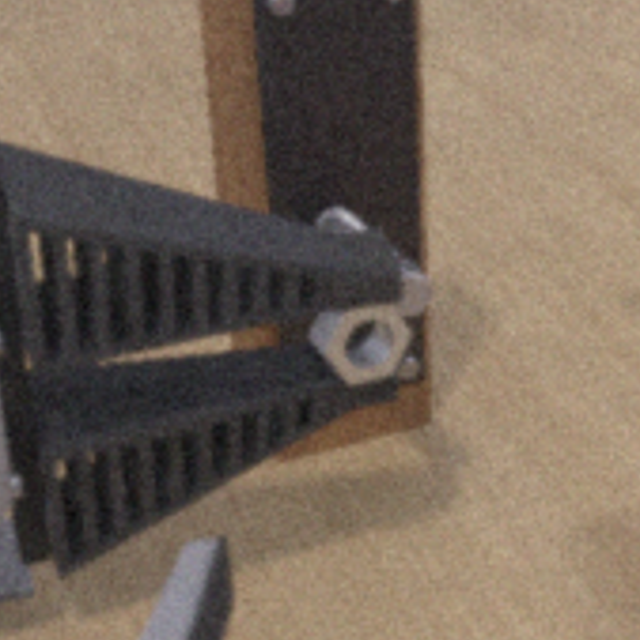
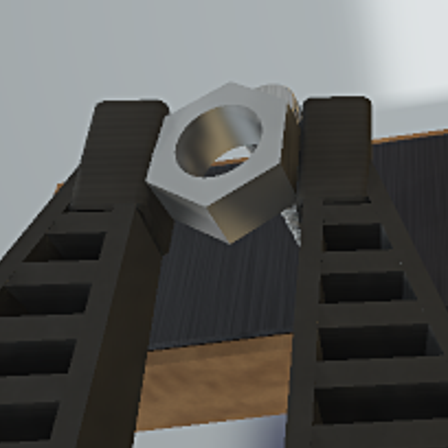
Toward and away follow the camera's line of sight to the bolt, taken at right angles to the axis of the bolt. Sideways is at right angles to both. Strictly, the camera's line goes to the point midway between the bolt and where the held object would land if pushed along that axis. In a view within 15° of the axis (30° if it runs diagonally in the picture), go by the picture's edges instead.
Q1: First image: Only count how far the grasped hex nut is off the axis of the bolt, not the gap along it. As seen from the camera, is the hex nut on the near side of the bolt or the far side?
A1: near
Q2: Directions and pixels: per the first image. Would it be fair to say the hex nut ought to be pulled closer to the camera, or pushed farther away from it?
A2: pushed
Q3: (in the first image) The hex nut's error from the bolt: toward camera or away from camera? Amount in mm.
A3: Toward camera, 9.6 mm.
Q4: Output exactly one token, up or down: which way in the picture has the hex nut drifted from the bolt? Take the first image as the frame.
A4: down
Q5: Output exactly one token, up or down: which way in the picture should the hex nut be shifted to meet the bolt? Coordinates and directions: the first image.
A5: up
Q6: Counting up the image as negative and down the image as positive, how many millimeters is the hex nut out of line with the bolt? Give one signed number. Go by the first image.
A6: +12.9 mm
